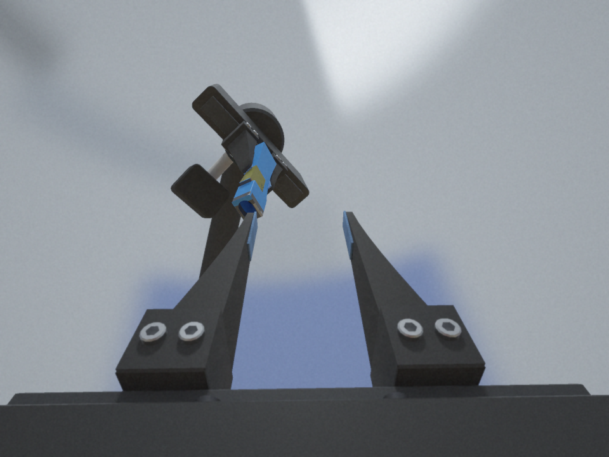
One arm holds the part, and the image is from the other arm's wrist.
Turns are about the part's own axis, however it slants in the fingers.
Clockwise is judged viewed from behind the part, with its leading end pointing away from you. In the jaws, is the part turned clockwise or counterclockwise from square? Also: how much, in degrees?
counterclockwise, 14°

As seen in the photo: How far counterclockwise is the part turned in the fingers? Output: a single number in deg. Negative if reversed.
-14

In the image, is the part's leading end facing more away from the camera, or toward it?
toward

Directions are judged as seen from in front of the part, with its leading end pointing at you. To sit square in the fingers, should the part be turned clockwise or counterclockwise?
counterclockwise
